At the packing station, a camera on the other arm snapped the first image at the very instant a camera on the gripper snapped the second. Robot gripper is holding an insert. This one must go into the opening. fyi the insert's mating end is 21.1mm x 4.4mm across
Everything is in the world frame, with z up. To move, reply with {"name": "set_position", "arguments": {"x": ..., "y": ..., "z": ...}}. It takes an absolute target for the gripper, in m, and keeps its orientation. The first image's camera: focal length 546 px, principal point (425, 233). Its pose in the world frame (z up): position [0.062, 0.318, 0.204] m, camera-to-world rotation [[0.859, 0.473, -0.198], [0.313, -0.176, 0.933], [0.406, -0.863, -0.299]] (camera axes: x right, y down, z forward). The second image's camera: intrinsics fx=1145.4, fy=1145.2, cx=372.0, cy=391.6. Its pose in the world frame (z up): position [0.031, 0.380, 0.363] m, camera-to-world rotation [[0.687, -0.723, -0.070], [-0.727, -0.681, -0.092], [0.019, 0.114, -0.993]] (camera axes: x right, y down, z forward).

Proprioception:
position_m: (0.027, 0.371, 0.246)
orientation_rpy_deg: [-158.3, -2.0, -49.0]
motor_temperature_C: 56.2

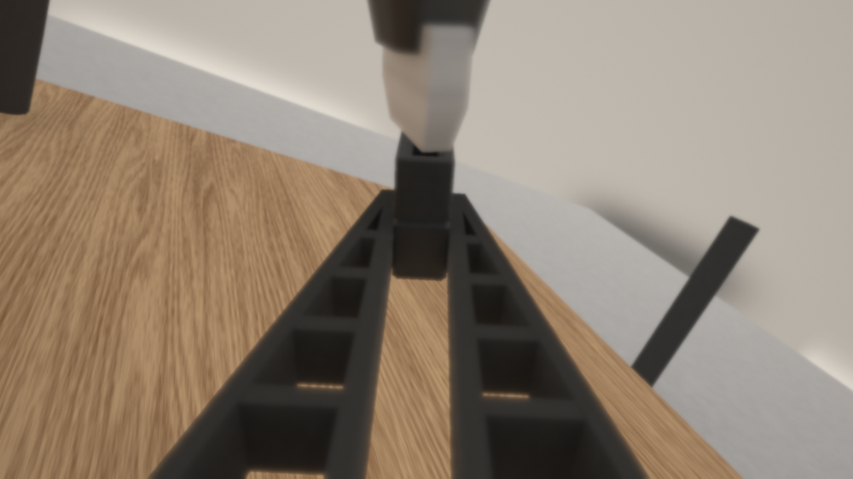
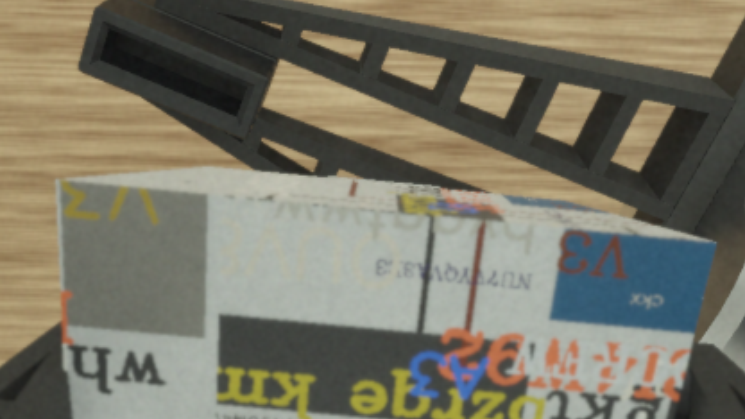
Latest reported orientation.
[-158.3, -2.0, -49.0]
